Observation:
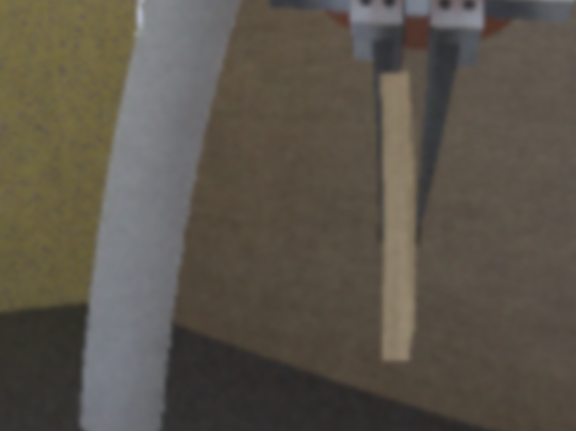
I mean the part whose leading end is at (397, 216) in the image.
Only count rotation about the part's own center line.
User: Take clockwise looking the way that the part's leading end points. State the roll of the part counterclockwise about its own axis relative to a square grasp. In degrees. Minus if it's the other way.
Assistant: -5.7
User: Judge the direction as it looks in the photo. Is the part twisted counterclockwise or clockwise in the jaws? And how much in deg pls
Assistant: 5.7° counterclockwise
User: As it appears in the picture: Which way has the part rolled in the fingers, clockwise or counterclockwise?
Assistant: counterclockwise
